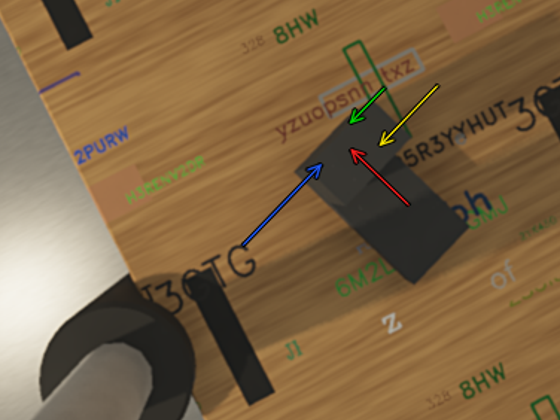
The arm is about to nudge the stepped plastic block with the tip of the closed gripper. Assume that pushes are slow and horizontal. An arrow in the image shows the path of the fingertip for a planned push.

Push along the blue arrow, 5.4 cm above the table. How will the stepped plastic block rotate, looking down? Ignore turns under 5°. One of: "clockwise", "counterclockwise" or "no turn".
clockwise
